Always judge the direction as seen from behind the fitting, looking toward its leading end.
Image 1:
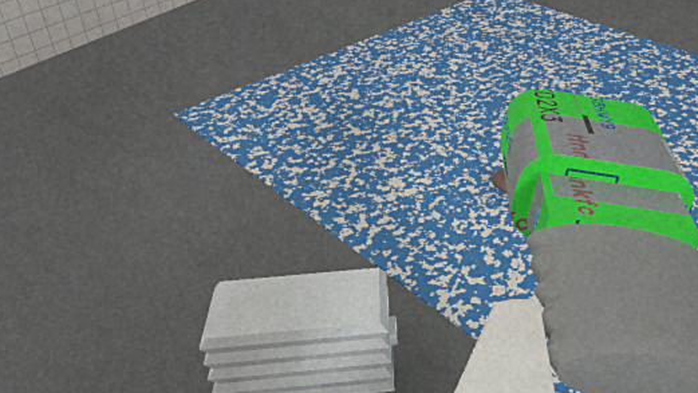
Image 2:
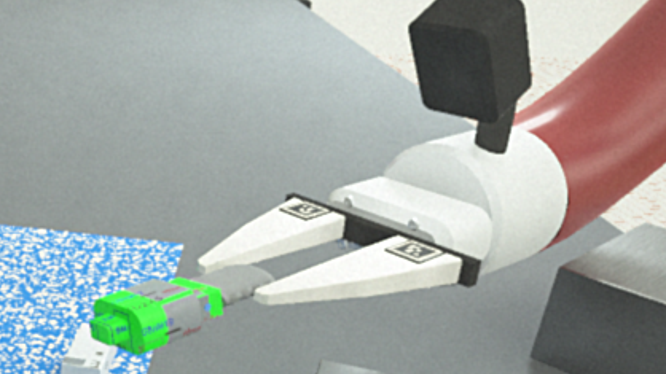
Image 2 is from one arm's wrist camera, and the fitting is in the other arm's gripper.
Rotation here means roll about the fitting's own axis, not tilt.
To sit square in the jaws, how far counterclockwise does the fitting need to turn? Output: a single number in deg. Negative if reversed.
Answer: +10

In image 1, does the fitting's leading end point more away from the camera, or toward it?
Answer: Away

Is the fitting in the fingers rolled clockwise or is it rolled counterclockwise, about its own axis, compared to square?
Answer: Clockwise
